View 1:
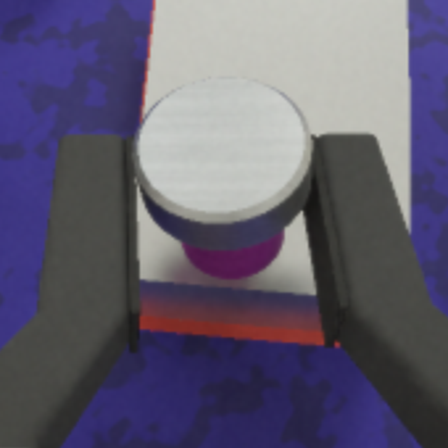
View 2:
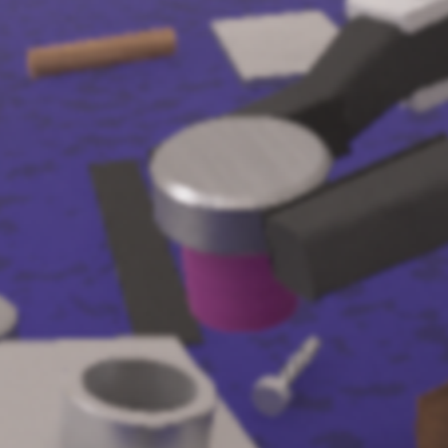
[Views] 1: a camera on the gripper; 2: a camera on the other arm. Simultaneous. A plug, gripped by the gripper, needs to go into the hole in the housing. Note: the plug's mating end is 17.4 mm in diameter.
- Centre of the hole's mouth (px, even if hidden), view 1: (232, 174)
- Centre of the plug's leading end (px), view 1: (232, 233)
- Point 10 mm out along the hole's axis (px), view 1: (235, 152)
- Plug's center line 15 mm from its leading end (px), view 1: (225, 179)
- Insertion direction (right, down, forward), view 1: [0.08, 0.37, 0.92]
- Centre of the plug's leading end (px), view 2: (243, 300)
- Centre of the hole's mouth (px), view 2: (139, 384)
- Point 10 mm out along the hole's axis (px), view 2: (147, 322)
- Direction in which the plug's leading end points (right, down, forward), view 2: [0.10, 0.81, 0.57]
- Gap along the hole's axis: 12.9 mm
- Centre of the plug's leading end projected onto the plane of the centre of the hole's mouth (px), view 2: (232, 378)
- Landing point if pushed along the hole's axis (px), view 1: (227, 256)

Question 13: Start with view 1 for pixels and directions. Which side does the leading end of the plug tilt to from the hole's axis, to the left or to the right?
Right

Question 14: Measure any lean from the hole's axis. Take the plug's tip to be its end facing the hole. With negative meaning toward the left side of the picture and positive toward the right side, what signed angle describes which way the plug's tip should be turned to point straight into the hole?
-9.4°

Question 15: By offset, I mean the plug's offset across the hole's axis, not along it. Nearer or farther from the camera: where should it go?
farther

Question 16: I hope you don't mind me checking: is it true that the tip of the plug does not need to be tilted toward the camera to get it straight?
Yes

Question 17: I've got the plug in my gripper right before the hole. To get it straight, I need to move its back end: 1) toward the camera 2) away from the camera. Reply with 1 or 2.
1

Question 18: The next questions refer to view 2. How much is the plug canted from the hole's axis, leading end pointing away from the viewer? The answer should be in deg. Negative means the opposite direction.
12.7

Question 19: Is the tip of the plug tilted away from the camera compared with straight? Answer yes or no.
yes
